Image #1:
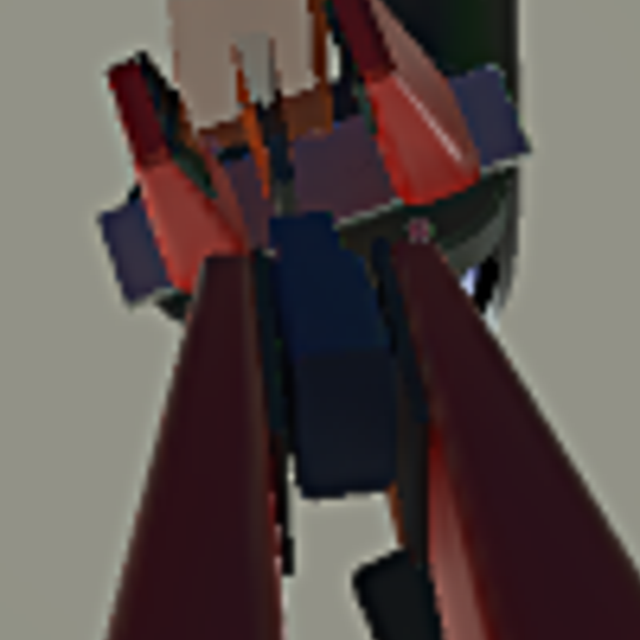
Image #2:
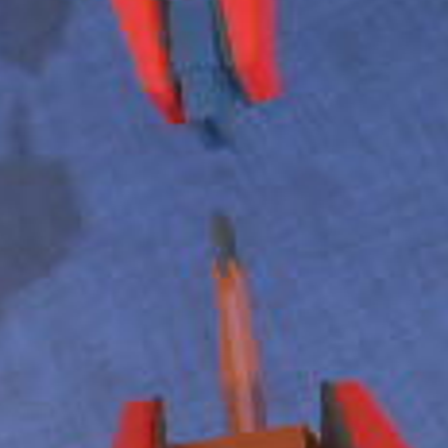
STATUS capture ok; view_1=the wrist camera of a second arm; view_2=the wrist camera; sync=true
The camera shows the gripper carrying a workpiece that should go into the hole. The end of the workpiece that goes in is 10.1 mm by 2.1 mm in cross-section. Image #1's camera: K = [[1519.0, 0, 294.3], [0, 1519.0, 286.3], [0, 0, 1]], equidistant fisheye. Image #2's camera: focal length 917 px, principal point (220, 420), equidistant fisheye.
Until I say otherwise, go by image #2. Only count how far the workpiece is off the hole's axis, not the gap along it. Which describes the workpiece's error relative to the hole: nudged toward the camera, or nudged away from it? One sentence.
It's nudged toward the camera.
